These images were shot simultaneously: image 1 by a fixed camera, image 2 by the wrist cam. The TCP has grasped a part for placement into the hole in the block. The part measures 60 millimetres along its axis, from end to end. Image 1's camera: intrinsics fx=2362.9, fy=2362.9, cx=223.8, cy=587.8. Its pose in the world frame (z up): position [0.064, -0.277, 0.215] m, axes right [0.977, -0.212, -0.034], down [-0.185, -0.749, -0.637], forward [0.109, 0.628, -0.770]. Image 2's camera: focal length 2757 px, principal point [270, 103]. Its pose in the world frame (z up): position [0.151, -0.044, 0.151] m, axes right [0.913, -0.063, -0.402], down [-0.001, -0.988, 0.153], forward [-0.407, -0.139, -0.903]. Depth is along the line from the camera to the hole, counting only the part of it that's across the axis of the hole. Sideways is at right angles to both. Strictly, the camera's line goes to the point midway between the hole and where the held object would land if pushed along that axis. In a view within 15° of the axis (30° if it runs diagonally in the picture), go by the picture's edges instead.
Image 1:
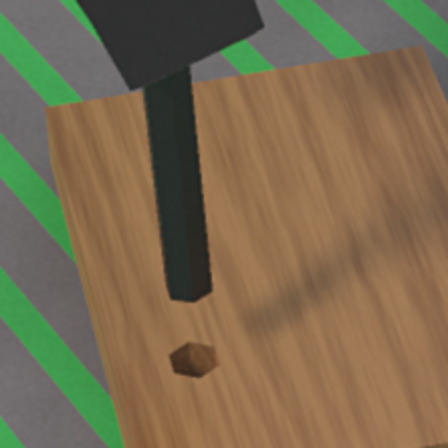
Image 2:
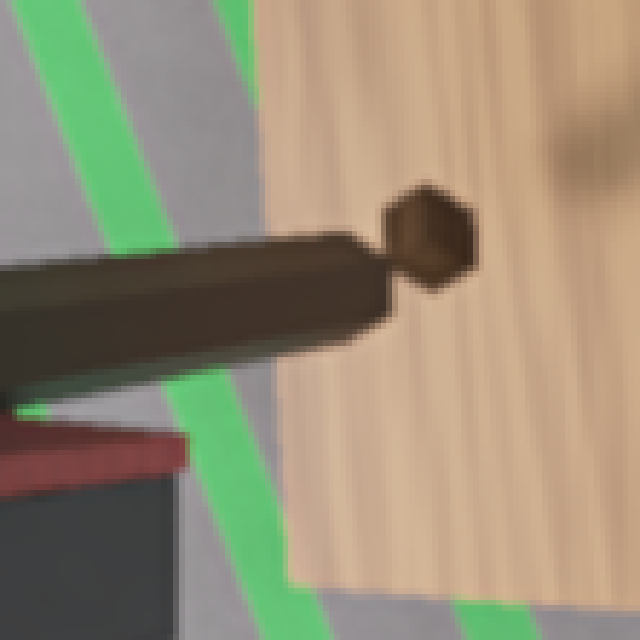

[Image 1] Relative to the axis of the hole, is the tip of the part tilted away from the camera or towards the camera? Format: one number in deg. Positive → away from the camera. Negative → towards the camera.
-9
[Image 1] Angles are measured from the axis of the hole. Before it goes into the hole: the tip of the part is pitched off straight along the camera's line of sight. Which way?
Toward the lens
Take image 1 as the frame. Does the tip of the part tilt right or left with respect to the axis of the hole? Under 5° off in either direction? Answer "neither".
neither
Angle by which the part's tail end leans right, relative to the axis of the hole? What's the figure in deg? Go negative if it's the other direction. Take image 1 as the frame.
-2
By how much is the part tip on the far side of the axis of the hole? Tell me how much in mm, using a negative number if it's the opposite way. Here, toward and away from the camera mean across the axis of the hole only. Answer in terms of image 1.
-0.2
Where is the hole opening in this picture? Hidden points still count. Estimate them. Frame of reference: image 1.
[194, 359]
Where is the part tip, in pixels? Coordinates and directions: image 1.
[189, 291]
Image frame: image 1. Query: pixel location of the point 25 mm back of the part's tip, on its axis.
[169, 105]
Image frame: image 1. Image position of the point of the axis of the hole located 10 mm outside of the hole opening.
[190, 300]
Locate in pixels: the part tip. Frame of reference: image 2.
[349, 286]
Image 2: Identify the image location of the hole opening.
[429, 238]
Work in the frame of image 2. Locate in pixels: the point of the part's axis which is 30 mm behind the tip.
[68, 329]
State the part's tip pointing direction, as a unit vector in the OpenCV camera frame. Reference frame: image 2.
[0.42, 0.00, 0.91]
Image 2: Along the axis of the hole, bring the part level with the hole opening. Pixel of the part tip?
[428, 242]
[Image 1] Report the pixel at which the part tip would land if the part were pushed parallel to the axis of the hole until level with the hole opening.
[193, 361]
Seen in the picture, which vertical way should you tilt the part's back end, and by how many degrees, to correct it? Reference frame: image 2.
Down, 8°
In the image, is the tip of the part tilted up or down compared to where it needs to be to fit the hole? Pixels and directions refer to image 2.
down
